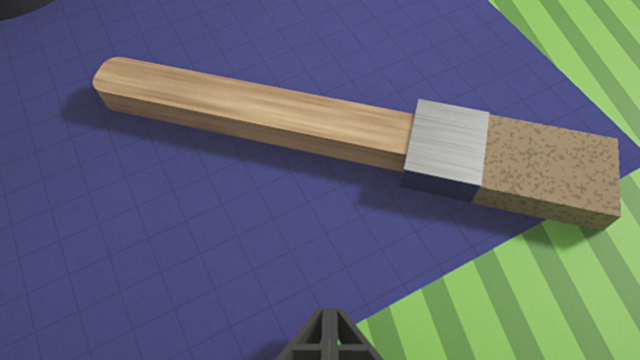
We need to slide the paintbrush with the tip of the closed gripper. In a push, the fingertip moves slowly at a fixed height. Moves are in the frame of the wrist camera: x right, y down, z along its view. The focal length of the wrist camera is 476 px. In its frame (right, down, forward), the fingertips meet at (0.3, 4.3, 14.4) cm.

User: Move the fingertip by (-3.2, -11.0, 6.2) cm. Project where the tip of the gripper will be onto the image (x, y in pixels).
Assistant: (252, 24)

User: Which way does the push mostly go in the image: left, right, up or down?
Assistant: up

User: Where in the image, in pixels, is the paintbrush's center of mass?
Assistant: (372, 135)

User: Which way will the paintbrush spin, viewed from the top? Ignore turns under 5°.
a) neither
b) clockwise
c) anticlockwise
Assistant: b
